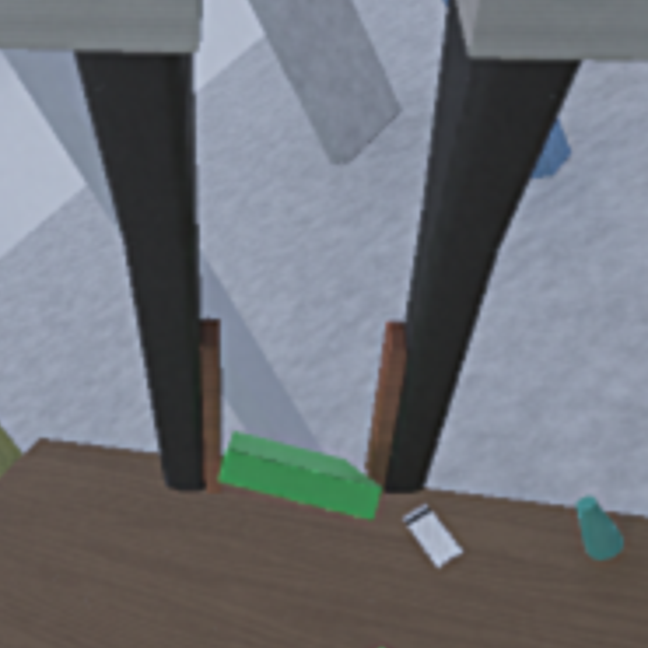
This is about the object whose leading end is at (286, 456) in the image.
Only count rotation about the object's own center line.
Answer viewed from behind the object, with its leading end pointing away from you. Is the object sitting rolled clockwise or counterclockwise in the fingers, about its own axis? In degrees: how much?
clockwise, 14°
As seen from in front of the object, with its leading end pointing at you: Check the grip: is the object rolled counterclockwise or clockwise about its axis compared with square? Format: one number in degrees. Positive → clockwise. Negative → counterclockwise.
-14
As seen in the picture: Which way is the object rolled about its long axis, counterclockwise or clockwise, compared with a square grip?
clockwise
